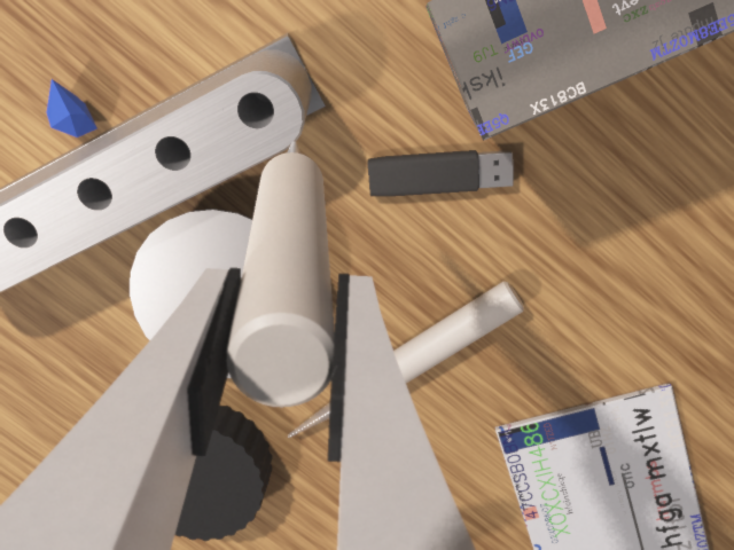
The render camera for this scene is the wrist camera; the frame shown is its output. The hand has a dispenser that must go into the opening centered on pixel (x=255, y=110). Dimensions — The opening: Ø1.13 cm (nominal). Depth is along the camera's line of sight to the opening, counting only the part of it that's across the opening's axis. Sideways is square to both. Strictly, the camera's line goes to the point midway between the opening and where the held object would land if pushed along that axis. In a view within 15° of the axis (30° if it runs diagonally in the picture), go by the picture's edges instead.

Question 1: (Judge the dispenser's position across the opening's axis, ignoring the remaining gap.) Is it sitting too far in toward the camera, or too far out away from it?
Too far in toward the camera
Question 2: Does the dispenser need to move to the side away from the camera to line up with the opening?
Yes
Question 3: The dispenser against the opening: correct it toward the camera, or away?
away
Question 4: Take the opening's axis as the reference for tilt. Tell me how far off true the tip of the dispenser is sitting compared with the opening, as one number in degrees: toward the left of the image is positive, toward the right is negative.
2°
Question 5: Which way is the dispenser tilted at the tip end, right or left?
Left
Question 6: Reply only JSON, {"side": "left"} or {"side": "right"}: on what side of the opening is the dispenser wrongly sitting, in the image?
{"side": "right"}
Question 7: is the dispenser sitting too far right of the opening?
yes
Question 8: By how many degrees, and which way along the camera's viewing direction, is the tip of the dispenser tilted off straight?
5° away from the camera
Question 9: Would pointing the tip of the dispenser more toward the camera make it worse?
No
